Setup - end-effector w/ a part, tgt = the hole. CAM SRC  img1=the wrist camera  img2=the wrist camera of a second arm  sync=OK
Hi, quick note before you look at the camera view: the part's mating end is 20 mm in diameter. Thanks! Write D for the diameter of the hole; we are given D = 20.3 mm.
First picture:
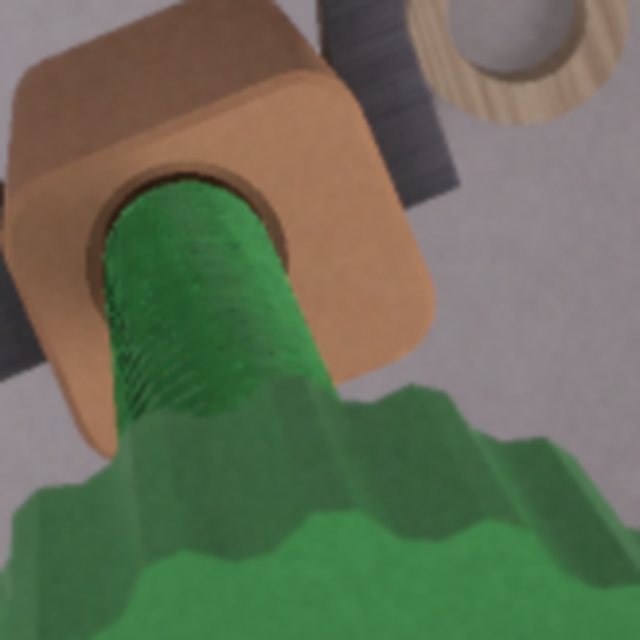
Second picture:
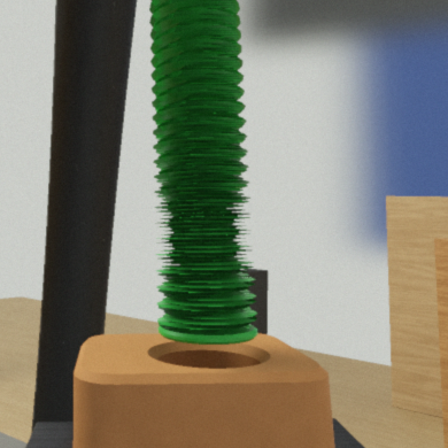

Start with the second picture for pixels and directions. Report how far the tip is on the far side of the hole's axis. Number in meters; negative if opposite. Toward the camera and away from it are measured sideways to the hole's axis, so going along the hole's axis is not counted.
-0.0010
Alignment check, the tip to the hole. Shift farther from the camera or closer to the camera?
farther
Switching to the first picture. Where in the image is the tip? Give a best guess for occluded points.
(187, 264)
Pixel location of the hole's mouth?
(186, 262)
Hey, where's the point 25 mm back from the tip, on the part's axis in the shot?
(208, 347)
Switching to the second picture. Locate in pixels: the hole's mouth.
(207, 352)
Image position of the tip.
(207, 334)
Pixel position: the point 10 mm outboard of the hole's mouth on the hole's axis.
(205, 299)
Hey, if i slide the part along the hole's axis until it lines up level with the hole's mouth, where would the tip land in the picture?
(207, 353)
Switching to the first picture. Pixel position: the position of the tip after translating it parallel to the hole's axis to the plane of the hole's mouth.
(184, 254)
